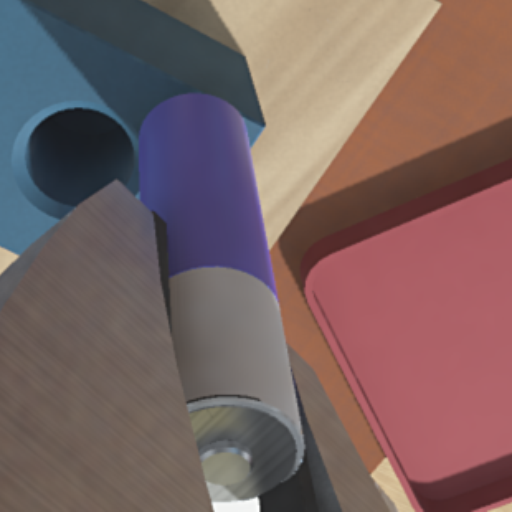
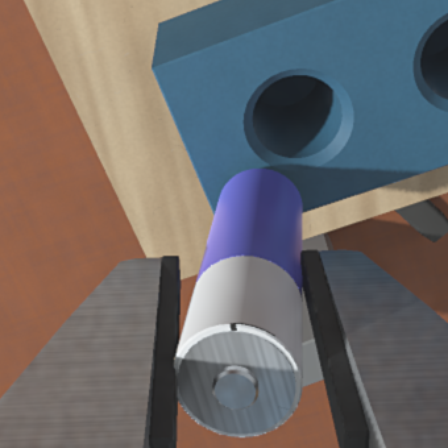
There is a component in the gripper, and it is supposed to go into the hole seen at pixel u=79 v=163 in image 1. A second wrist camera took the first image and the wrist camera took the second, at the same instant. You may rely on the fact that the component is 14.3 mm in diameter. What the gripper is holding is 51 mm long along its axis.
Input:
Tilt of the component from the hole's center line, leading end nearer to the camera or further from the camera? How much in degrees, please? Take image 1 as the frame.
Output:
Nearer, 10°
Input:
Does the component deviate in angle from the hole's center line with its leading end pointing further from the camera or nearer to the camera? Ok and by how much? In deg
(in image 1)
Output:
Nearer, 10°
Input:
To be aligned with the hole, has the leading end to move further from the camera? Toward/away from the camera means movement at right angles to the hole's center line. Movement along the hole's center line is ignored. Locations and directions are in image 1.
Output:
Yes
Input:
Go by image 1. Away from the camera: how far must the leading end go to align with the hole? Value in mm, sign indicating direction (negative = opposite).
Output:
5.1
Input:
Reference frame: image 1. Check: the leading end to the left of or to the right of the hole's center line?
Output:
Right
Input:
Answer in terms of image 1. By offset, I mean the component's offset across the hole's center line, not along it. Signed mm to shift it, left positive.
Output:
15.1 mm
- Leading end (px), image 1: [192, 138]
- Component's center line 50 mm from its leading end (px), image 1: [223, 456]
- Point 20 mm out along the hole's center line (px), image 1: [68, 237]
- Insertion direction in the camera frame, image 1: [-0.01, -0.39, 0.92]
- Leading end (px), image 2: [260, 207]
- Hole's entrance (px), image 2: [298, 121]
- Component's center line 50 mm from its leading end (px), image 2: [236, 384]
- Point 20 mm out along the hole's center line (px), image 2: [316, 174]
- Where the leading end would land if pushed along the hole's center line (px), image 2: [259, 200]
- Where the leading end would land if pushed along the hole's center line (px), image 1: [192, 130]
